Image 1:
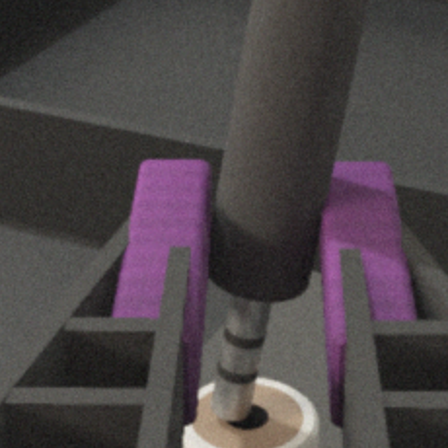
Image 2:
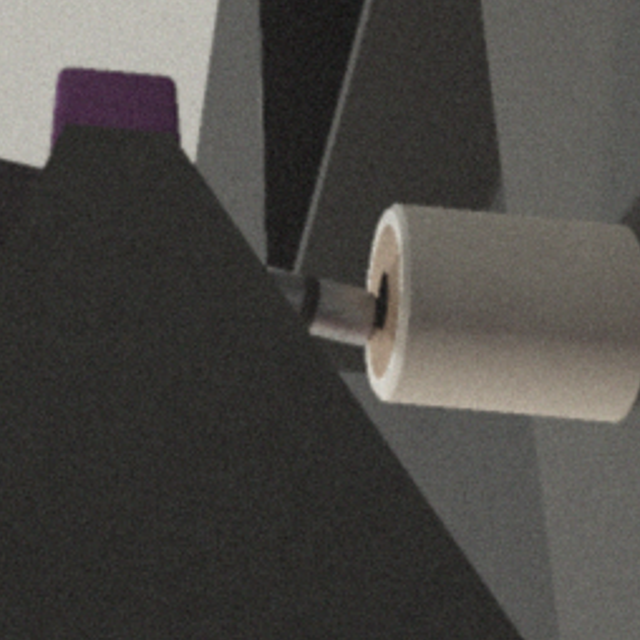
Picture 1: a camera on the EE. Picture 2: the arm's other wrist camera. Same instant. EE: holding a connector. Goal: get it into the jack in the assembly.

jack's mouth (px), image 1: (246,417)
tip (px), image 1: (229,412)
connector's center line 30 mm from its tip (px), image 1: (291,98)
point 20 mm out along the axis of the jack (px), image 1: (247,210)
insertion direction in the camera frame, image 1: [-0.01, 0.94, 0.35]
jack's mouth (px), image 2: (383,301)
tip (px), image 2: (374,320)
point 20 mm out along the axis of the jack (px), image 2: (70,272)
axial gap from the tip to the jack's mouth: 0.3 mm
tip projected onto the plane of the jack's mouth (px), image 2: (379,320)
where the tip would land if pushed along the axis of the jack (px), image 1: (229,416)
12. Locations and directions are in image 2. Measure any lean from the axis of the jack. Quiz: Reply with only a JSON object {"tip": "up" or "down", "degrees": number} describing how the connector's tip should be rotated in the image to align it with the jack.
{"tip": "up", "degrees": 8}
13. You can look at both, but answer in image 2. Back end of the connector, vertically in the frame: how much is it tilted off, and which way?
8°, up
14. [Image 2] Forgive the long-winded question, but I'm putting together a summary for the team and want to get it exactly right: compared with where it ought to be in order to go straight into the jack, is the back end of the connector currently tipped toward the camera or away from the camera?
Toward
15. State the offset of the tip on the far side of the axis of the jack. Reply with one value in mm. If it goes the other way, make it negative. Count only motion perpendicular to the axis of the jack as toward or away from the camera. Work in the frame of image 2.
0.8
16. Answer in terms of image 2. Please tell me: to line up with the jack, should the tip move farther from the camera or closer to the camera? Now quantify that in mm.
closer, 0.8 mm
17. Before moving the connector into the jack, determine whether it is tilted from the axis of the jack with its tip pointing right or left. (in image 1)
left
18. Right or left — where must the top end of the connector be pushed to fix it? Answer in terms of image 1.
It must be pushed to the left.
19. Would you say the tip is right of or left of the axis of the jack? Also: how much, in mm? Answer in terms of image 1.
left, 1.5 mm
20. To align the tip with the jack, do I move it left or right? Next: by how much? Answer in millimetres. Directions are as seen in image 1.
right, 1.5 mm
